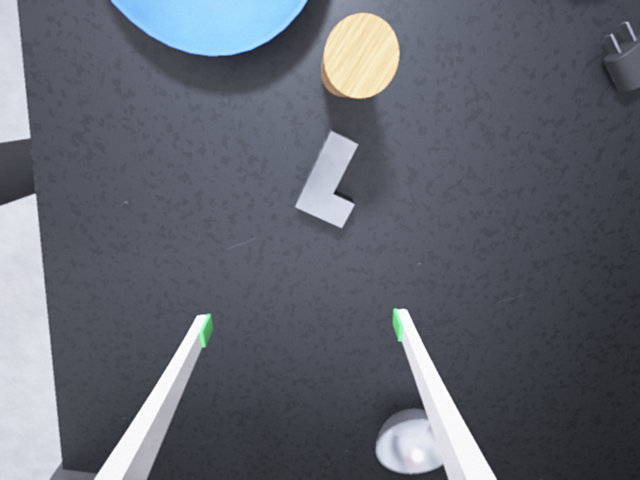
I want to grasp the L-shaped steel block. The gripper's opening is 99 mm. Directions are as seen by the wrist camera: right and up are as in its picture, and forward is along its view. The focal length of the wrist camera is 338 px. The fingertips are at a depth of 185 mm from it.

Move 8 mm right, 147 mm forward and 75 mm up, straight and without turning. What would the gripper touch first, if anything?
Nothing

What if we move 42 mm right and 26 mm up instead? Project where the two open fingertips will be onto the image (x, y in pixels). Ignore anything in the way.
(289, 274) and (470, 269)

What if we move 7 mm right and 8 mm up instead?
(225, 307) and (406, 302)

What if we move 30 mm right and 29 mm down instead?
(266, 374) and (447, 368)

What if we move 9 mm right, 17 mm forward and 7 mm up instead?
(236, 302) and (402, 297)

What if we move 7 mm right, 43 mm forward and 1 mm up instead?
(242, 304) and (389, 299)

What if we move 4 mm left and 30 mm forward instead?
(220, 309) and (375, 305)

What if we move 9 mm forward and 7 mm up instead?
(217, 304) and (389, 299)

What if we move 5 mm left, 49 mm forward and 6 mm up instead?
(227, 296) and (370, 291)
